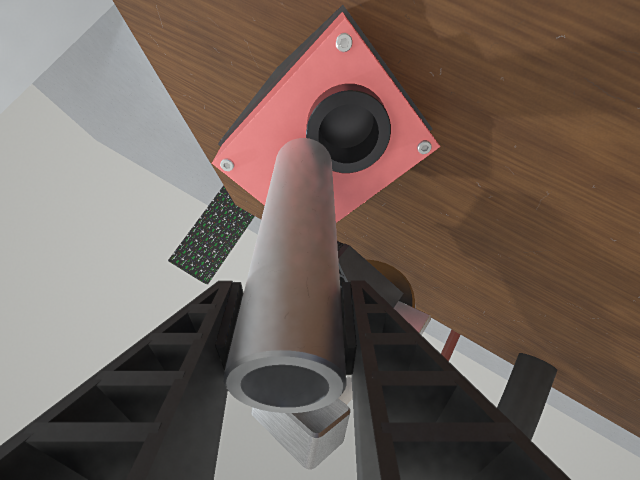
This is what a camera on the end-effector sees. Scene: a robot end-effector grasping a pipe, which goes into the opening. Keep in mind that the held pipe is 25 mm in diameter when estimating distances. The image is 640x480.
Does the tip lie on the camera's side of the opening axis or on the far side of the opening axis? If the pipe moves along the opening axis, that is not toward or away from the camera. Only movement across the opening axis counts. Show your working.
Tip at (303, 165), opening at (348, 135)
Gap along the axis ≈ 0.3 mm
Pushed straight in, it lands at (303, 164)
Its miss has a component of 27.5 px away from the camera
Scale that way ≈ 2.18 px/mm
Offset = 27.5 / 2.18 = 12.6 mm
=> far side

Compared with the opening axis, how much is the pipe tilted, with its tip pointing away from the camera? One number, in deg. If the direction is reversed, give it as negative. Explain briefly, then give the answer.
If it were straight, the pipe would be seen about 27° from end-on
It's seen about 26° from end-on
Its tail end leans 27 - 26 = 1° towards the camera, so its tip points away from the camera
=> 1
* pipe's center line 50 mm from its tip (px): (298, 234)
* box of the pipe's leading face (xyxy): [276, 138, 331, 189]
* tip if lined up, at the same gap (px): (348, 135)
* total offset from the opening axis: 23.3 mm
